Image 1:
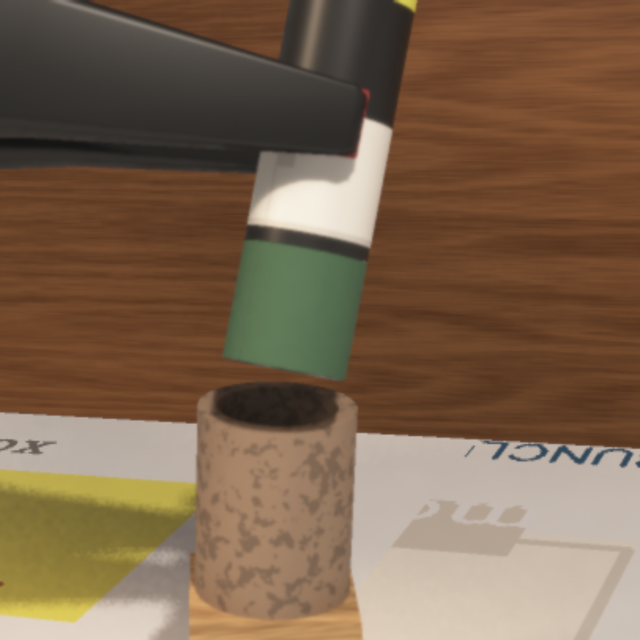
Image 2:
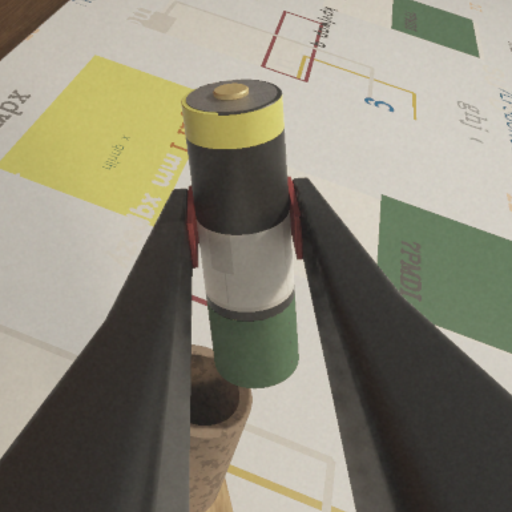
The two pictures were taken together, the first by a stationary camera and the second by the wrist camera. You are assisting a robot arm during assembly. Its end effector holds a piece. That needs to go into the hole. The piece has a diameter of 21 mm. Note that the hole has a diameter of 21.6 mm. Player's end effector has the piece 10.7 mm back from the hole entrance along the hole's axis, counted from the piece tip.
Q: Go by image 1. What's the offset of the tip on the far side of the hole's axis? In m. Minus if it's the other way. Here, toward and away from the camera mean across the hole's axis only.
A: -0.013
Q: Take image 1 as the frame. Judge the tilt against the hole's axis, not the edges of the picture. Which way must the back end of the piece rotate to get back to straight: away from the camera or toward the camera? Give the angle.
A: Toward the camera, 18°
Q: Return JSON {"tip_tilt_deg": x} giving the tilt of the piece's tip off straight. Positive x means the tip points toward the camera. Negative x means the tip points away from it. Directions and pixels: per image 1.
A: {"tip_tilt_deg": 18}
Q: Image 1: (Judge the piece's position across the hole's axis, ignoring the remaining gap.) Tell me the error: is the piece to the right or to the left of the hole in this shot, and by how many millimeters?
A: To the right, 1 millimeter
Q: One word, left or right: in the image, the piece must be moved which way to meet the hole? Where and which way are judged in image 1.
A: left
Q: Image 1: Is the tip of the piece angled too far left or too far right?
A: Too far left
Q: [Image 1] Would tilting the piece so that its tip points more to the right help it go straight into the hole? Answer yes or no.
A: yes
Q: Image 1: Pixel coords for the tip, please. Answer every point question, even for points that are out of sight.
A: (283, 370)
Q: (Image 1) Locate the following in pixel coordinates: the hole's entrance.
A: (277, 406)
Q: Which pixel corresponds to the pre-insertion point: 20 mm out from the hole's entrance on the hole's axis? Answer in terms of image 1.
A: (280, 296)
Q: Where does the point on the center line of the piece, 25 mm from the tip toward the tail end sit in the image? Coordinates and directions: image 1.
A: (311, 223)
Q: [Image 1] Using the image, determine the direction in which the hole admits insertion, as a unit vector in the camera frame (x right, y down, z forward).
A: [-0.03, 0.95, 0.31]
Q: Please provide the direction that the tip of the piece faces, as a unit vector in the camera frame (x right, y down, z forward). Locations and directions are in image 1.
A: [-0.19, 0.98, 0.00]
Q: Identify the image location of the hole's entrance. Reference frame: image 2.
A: (198, 387)
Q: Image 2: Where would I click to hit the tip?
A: (256, 358)
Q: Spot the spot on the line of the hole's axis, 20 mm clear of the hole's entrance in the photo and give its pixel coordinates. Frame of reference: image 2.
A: (215, 332)
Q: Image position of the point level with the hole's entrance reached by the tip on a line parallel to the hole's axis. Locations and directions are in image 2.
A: (245, 387)
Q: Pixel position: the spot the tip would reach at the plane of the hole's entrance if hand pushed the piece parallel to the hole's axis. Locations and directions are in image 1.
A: (281, 430)
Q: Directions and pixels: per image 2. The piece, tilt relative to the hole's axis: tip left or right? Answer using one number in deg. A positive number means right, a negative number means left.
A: 20
